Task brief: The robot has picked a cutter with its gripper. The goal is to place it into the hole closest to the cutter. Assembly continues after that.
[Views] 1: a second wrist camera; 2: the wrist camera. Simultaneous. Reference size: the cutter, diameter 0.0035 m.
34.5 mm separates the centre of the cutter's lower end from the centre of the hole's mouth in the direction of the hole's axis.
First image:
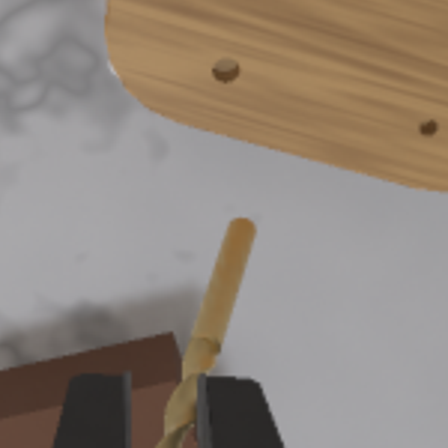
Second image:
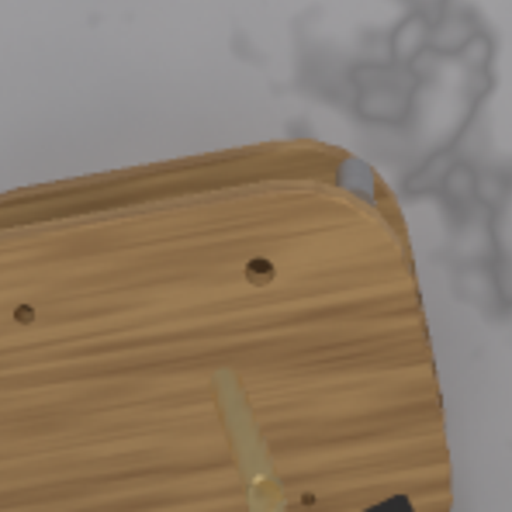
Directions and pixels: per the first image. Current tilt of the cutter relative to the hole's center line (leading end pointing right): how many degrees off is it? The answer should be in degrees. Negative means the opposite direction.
14
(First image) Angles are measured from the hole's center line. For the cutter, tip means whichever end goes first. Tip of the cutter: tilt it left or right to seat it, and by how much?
Left by 14°
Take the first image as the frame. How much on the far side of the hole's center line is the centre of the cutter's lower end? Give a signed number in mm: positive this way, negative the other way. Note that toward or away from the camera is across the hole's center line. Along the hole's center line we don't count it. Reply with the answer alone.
4.5
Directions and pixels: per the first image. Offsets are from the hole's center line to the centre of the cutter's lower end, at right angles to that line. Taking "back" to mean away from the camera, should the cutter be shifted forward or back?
forward
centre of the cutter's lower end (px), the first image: [242, 228]
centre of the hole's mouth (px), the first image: [226, 70]
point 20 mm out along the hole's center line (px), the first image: [236, 137]
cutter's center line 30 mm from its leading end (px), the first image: [194, 377]
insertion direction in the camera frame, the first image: [0.01, -0.53, 0.85]
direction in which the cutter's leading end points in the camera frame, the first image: [0.25, -0.52, 0.82]
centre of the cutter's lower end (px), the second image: [225, 383]
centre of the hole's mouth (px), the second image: [259, 272]
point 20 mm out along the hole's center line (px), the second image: [251, 352]
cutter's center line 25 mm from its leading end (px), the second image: [265, 496]
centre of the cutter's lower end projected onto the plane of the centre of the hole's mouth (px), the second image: [243, 240]
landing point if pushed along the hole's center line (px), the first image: [223, 100]
